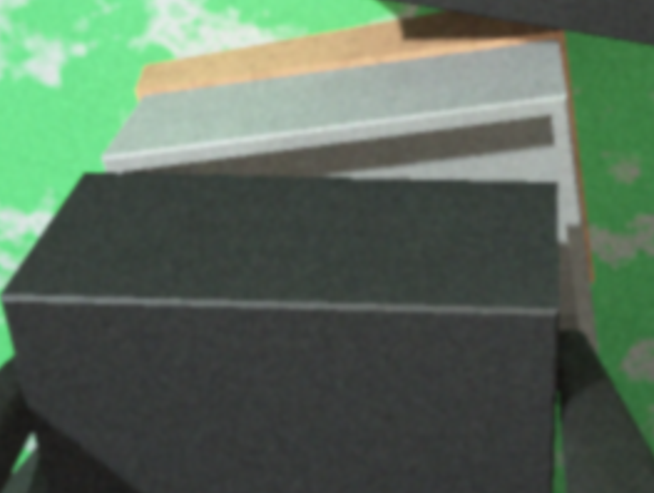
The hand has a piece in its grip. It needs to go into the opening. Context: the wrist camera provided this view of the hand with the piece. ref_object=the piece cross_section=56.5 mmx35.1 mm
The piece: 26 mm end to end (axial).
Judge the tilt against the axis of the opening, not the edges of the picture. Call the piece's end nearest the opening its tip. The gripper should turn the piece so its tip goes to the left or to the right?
So the tip goes to the left.
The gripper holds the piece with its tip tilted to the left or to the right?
The tip is tilted to the right.
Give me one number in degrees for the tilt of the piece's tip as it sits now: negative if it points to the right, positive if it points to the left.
-2°
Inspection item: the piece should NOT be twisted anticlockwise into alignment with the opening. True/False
False
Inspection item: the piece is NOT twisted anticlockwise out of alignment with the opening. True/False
True
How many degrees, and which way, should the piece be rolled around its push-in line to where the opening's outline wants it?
8° counterclockwise.
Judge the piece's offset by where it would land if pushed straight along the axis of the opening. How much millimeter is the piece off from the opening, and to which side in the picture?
2.9 mm to the left
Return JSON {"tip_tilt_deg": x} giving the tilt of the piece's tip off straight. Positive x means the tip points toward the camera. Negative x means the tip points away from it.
{"tip_tilt_deg": 5}
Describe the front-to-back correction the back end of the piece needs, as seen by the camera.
Leaning toward the camera
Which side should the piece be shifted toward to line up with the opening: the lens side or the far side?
the far side
